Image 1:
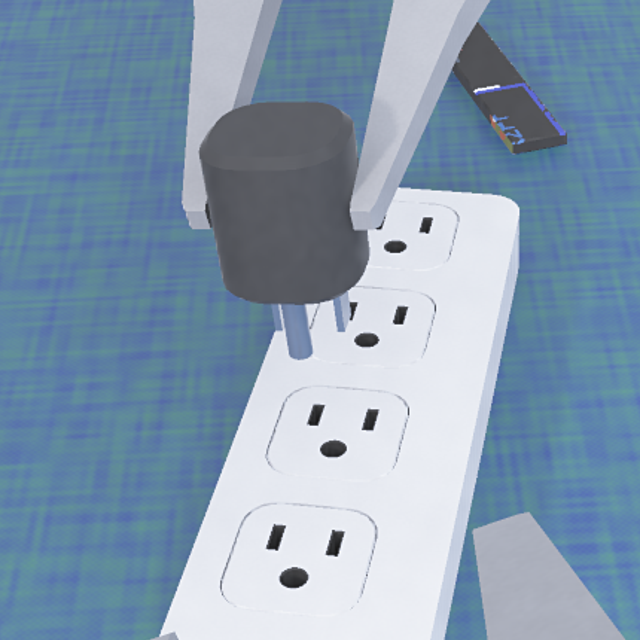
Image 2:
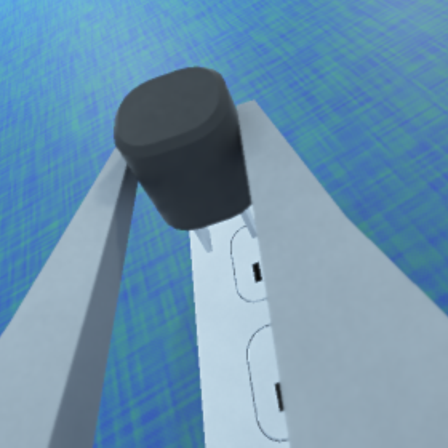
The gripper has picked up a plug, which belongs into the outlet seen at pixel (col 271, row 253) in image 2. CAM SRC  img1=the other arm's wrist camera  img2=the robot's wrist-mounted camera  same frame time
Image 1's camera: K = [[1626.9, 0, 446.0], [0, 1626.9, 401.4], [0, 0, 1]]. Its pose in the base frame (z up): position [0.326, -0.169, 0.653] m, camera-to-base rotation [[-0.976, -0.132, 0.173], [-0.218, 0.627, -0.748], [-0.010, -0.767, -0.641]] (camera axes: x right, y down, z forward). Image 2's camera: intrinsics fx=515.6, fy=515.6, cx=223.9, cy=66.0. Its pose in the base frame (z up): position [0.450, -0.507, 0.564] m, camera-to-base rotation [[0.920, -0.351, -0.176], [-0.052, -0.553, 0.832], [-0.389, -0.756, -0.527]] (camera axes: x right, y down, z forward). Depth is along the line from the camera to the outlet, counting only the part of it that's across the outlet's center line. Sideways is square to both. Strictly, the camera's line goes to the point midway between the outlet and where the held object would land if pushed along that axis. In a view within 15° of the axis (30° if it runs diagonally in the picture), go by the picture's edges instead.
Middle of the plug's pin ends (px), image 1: [308, 338]
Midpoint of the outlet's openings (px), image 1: [300, 557]
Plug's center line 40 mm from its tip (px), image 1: [279, 157]
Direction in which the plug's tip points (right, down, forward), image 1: [0.08, 0.81, 0.58]
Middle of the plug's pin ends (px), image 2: [228, 220]
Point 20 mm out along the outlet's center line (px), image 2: [250, 219]
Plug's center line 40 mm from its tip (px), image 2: [176, 121]
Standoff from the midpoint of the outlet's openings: 43.5 mm
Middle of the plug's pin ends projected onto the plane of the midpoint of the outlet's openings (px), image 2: [280, 301]
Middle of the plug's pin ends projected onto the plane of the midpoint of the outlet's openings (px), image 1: [321, 498]
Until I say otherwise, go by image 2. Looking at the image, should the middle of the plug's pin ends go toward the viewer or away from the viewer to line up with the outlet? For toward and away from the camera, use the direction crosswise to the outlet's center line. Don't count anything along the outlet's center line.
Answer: Away
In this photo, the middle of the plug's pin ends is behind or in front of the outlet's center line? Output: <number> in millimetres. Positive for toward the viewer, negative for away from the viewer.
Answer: +17.2
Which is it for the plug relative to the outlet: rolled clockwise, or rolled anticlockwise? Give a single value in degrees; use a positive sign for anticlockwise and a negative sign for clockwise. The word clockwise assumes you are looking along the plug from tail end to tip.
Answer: 0
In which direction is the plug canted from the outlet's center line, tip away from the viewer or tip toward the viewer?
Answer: Away
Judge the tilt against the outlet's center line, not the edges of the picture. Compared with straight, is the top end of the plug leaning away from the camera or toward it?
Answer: Toward
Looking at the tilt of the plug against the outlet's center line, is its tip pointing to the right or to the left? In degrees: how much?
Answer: Left, 3°
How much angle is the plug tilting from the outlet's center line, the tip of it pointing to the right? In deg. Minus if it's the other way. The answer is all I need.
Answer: -3
